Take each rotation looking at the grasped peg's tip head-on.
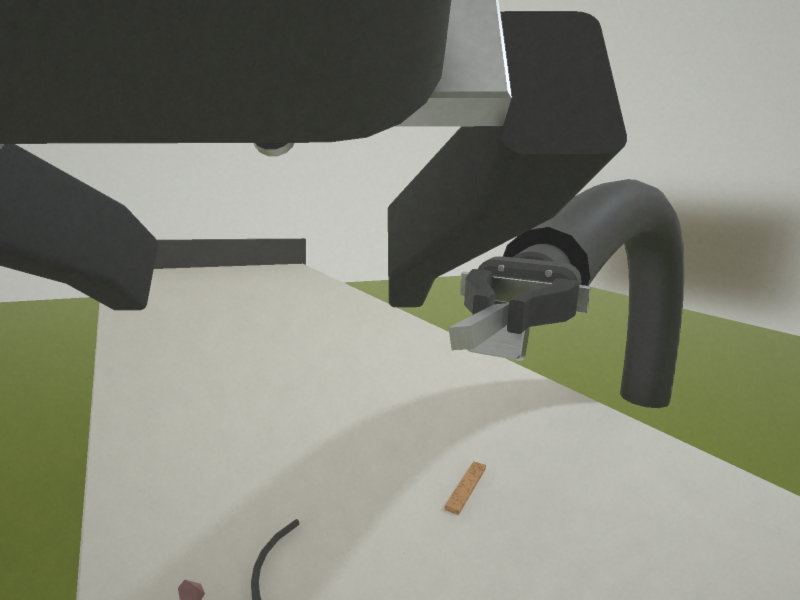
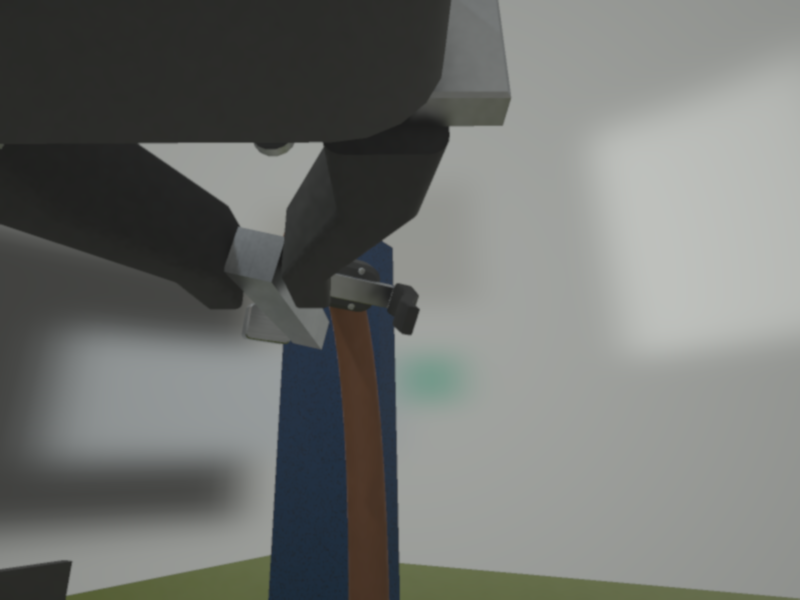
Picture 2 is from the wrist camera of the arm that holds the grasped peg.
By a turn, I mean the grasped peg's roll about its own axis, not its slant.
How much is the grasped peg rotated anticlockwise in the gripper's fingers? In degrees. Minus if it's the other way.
+14
